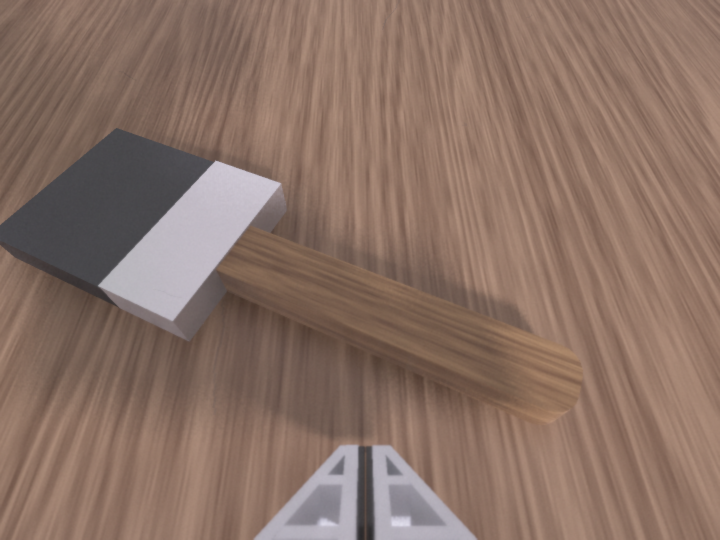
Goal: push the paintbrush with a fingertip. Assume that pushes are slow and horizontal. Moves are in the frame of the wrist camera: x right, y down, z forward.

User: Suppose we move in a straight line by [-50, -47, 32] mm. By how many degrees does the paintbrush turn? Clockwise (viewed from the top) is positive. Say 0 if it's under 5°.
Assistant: 0

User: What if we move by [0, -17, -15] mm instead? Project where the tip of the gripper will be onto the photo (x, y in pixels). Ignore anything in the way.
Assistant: [366, 407]

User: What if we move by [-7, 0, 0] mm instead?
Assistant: [334, 460]

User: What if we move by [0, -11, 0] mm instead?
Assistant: [365, 410]

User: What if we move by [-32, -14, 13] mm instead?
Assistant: [238, 385]

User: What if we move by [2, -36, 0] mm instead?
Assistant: [373, 302]
